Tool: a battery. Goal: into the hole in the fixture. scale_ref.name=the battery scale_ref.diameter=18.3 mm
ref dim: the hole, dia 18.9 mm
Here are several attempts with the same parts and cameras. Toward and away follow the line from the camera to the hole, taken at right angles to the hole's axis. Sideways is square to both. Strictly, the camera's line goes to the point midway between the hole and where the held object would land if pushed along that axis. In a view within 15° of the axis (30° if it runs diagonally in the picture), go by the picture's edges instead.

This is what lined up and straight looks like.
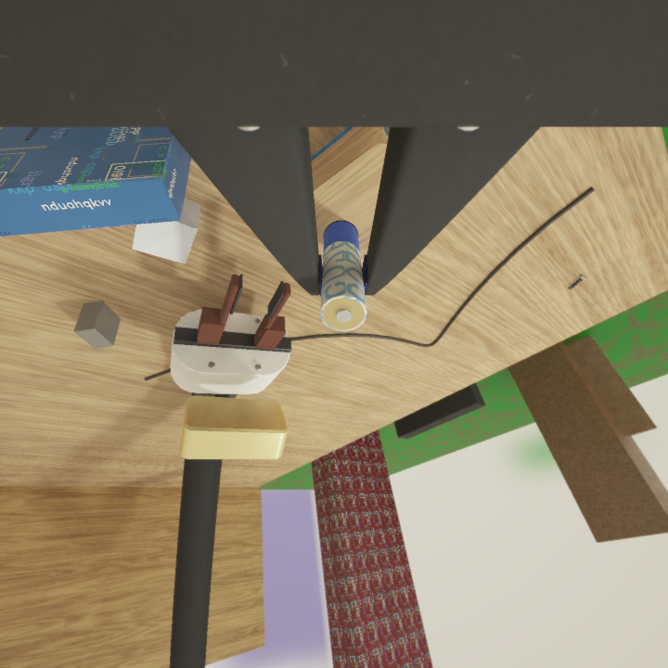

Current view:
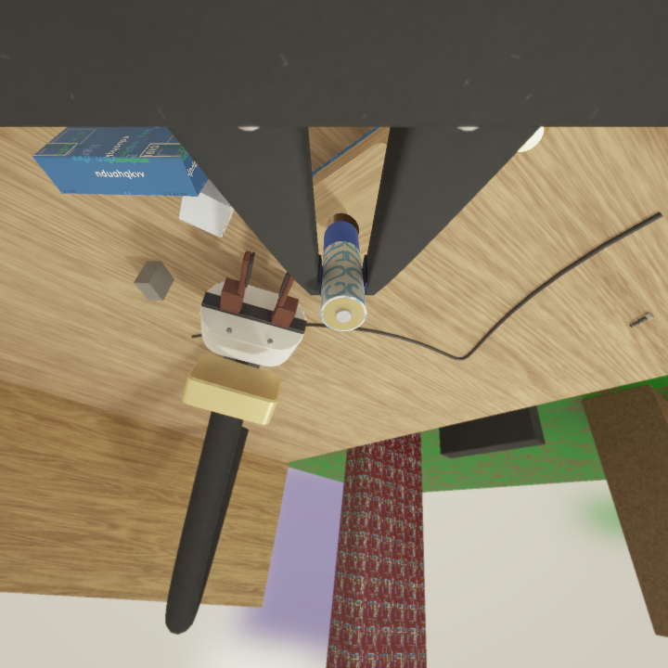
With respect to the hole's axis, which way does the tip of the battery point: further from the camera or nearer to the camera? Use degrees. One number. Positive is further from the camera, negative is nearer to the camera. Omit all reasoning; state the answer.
8
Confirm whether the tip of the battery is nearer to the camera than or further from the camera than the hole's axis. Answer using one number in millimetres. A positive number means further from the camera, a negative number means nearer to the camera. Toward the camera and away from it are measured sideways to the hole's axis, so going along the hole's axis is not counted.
-2.4
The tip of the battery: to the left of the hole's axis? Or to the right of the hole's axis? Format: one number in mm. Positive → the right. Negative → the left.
1.2
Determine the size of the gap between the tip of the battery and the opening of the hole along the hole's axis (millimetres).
12.1

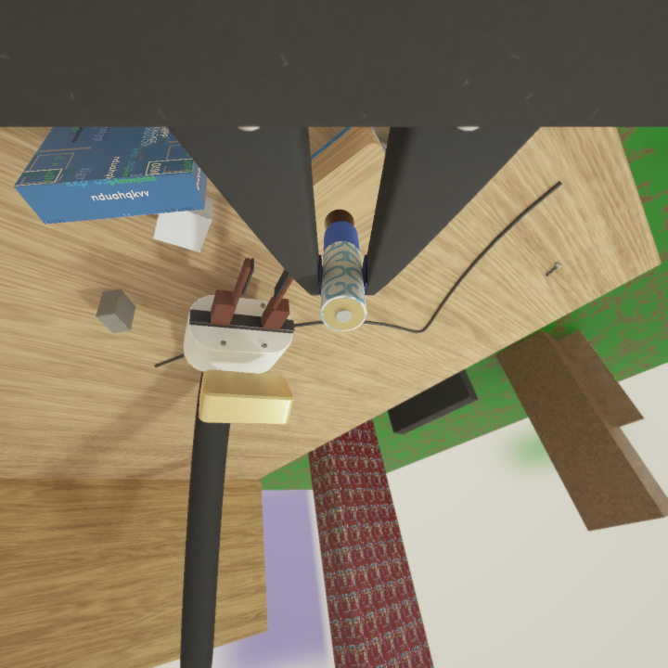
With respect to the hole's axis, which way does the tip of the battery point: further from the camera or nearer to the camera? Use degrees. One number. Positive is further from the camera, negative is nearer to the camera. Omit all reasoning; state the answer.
0
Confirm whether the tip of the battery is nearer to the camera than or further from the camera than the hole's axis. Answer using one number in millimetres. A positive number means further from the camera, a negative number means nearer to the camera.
-7.7
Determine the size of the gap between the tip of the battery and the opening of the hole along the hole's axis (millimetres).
32.9

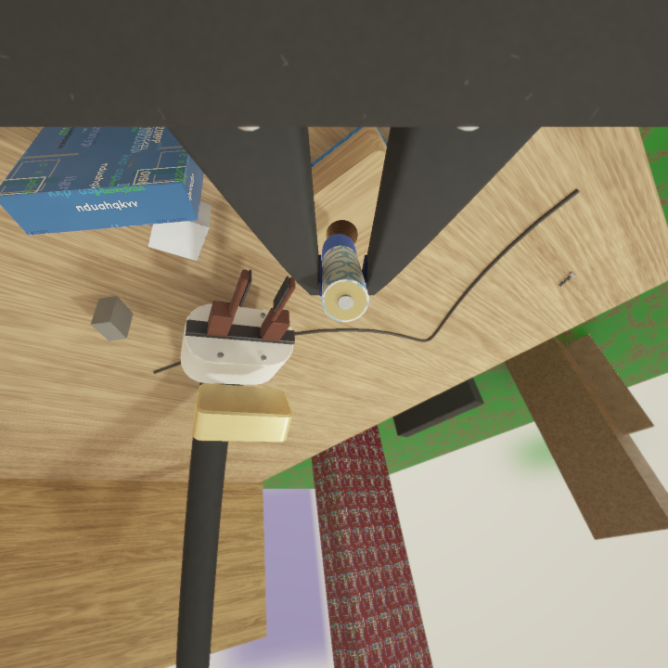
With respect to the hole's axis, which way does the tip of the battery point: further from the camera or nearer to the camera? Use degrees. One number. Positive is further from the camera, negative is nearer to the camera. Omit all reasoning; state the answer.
12
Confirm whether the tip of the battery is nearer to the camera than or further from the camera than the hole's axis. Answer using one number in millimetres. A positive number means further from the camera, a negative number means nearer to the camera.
0.6
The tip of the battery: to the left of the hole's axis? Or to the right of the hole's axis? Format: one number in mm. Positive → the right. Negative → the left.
-2.1
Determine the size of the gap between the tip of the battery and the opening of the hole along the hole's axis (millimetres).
16.7

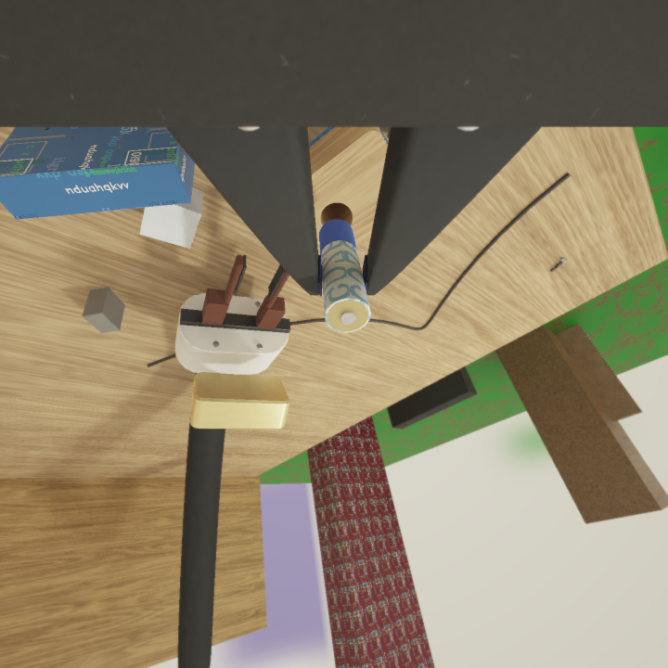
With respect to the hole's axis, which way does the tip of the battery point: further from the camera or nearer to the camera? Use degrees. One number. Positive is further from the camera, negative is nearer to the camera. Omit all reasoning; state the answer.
-1
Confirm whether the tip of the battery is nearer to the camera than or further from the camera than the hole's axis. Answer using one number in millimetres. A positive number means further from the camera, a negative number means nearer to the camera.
-1.4
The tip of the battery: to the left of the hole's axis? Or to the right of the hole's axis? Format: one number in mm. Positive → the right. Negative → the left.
-1.0
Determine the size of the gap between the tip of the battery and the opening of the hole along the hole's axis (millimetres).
22.7

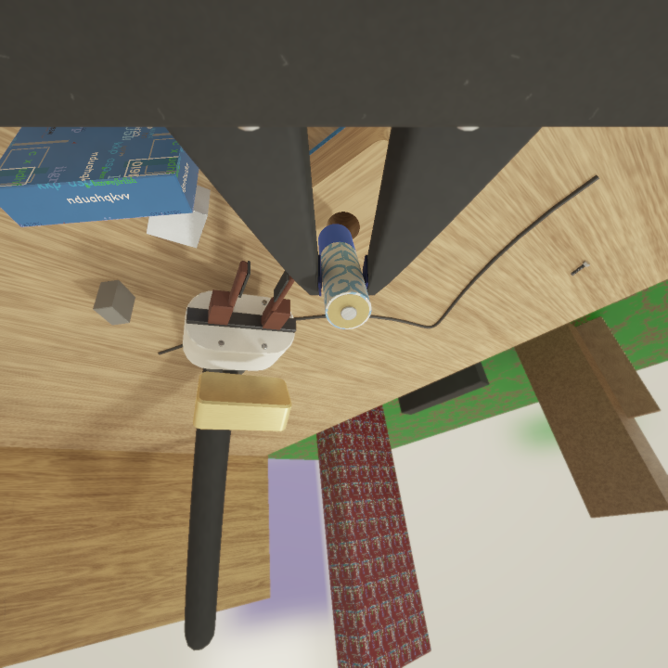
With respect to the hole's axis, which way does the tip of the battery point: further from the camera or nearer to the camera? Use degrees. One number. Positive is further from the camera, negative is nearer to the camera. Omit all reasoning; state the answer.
7
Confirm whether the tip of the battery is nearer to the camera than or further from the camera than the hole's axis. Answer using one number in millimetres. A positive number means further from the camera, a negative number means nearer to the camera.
0.3
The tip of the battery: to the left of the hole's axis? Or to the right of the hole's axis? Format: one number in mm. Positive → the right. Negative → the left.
-4.2
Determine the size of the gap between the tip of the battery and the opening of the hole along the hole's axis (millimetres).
13.0
